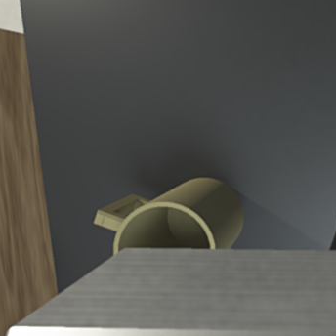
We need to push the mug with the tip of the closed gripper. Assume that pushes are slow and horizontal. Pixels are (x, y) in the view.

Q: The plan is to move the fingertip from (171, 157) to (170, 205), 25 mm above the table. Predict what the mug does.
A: It slides, and turns counterclockwise by about 10° (seen from above).
